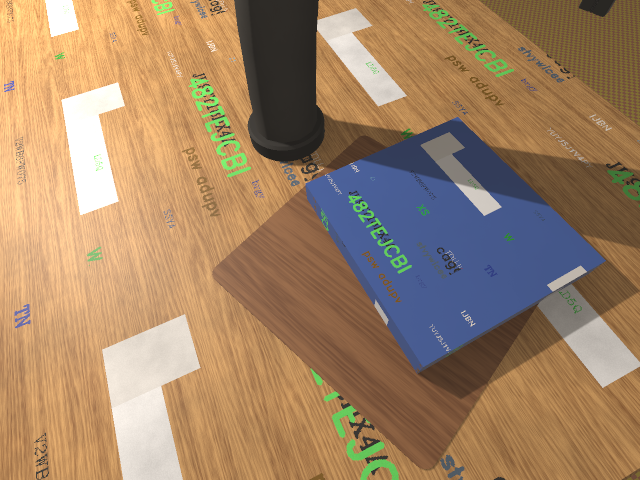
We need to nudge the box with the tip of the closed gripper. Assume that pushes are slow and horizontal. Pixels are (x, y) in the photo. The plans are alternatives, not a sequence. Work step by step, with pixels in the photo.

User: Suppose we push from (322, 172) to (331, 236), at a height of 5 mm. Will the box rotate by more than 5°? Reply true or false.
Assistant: Center of mass: (440, 226)
Looking along the push, its line passes 105 mm right of the center of mass.
Pushing on the right turns it counterclockwise.
Answer: true

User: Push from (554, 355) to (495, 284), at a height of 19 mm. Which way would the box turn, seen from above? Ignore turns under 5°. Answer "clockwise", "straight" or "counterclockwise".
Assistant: Center of mass: (440, 226)
Looking along the push, its line passes 2 mm right of the center of mass.
That leaves almost no lever to turn it.
Answer: straight
